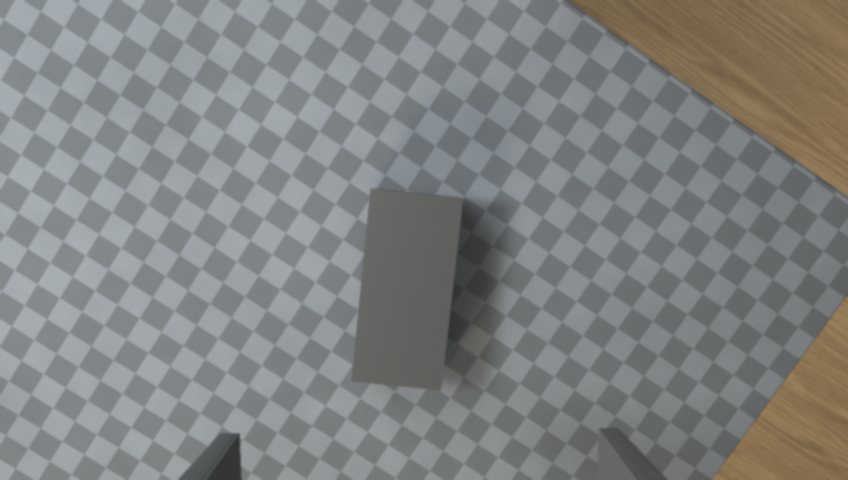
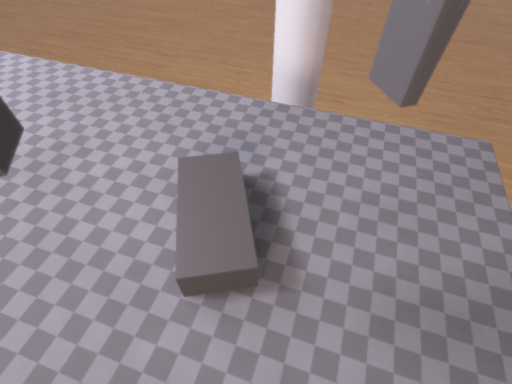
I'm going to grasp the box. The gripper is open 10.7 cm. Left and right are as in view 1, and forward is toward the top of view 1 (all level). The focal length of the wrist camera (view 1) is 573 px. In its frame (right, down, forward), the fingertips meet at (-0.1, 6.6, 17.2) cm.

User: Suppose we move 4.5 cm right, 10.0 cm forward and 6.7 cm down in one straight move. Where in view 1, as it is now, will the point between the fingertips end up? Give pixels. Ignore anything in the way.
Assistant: (530, 139)

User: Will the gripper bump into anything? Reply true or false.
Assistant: false
